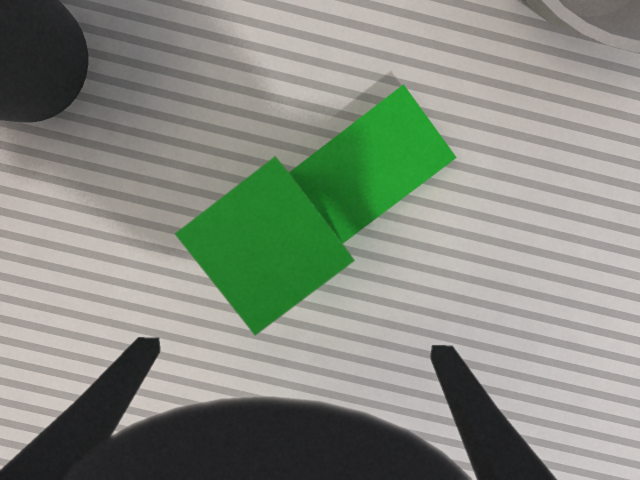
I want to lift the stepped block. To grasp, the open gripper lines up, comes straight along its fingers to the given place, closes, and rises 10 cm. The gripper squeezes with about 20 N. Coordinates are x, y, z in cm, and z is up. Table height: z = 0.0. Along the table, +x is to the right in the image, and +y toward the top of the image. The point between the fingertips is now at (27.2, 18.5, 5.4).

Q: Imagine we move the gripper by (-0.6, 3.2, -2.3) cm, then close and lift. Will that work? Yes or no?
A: Yes

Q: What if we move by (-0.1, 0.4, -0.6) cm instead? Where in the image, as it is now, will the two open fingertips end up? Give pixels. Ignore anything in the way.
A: (165, 323) and (423, 330)

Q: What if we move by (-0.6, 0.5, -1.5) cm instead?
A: (158, 313) and (400, 319)

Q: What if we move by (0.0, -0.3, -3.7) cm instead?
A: (196, 319) and (404, 324)

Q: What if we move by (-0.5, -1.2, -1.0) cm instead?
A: (156, 369) and (404, 375)
